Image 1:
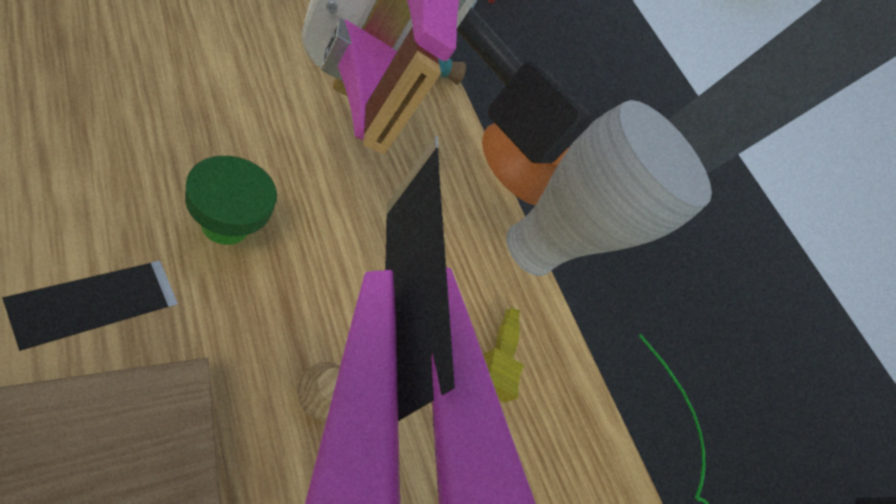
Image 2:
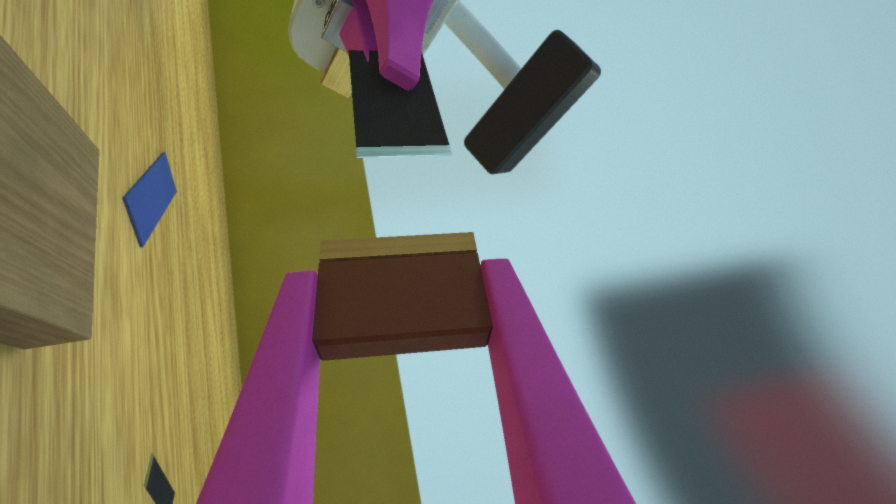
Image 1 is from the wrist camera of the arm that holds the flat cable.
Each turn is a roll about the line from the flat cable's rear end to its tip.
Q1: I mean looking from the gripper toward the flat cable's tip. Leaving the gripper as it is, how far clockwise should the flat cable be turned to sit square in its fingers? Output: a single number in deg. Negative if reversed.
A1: -30
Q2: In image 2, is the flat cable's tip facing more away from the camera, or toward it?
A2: toward
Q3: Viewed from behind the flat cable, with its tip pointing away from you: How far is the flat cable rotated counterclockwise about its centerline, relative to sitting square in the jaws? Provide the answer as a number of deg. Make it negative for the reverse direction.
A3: -30
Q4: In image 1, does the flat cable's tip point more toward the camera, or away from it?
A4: away
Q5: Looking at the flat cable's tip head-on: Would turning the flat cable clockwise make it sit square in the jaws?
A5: yes
